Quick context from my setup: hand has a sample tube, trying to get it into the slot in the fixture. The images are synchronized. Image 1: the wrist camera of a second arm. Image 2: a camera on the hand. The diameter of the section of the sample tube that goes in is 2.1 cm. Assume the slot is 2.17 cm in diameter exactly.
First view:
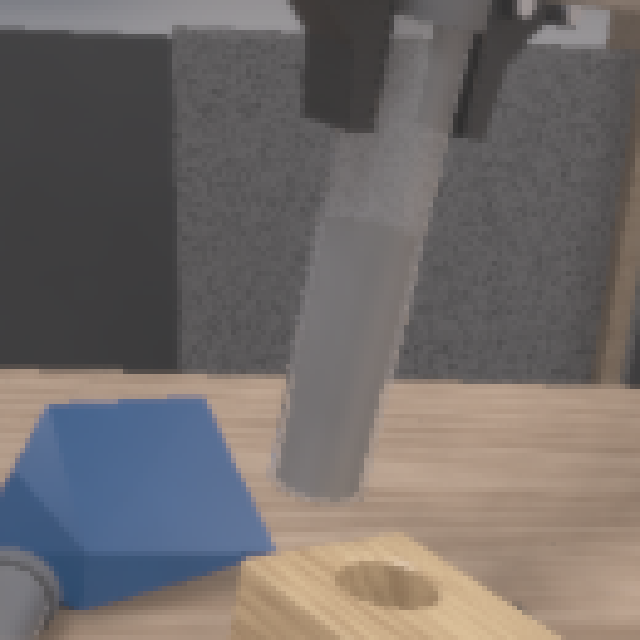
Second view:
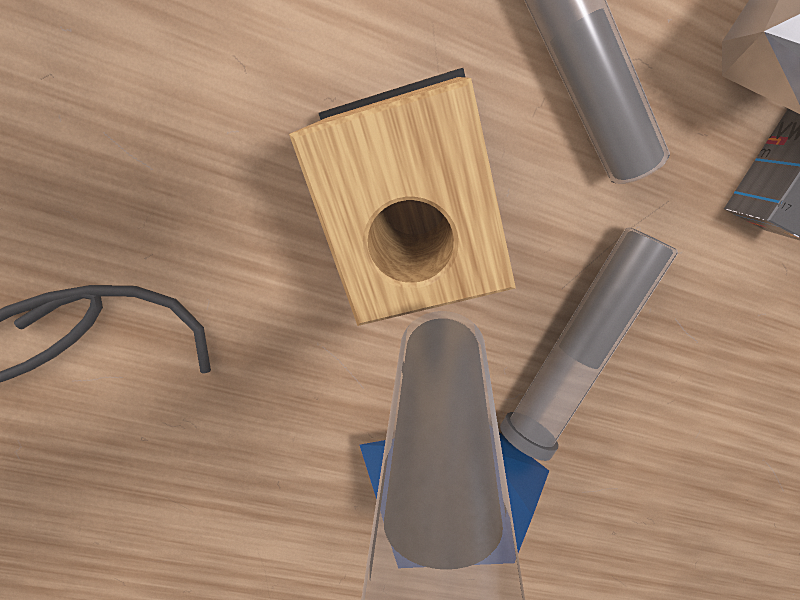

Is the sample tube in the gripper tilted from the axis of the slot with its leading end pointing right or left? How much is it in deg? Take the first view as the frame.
left, 1°
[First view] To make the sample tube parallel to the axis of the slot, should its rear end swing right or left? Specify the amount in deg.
left, 1°
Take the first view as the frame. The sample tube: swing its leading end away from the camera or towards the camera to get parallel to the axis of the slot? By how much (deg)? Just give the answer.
away, 1°
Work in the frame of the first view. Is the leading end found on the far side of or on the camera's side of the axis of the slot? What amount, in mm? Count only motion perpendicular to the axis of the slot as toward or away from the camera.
far side, 16.9 mm
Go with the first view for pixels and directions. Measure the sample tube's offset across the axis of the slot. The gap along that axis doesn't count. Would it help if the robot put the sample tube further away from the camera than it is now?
No
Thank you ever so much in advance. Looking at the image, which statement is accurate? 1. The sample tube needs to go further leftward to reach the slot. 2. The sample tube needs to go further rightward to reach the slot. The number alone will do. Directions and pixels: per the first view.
2
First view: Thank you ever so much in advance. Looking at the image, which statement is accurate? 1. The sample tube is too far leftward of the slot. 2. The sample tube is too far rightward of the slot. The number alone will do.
1
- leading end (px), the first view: (315, 488)
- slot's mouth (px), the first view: (387, 581)
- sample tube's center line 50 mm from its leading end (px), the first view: (366, 254)
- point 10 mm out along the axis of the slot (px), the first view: (397, 537)
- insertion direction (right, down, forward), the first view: [-0.20, 0.86, 0.46]
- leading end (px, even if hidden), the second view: (442, 347)
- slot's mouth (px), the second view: (410, 244)
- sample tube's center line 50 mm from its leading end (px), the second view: (442, 503)
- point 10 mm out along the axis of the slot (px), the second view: (409, 257)
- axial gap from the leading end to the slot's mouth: 9.9 mm
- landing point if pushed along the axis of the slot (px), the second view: (441, 328)
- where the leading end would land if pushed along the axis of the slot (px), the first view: (308, 530)
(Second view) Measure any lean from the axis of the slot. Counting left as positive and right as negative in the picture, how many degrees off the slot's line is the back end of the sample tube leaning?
2°
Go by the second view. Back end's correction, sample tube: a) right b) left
a
